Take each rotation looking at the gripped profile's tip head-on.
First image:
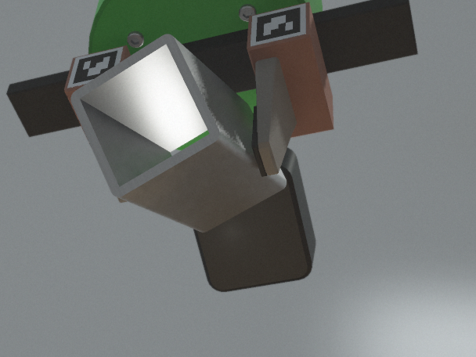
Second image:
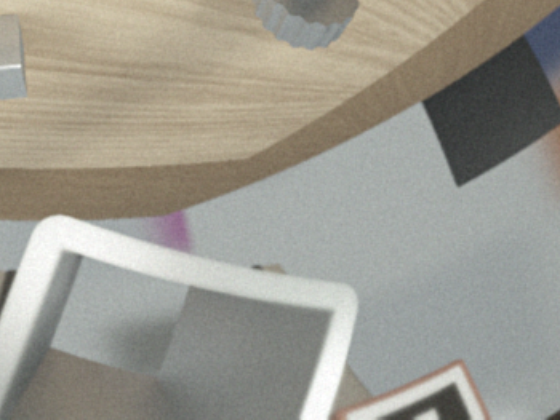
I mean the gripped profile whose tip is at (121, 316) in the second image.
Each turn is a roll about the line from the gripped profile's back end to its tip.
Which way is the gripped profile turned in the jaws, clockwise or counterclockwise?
counterclockwise
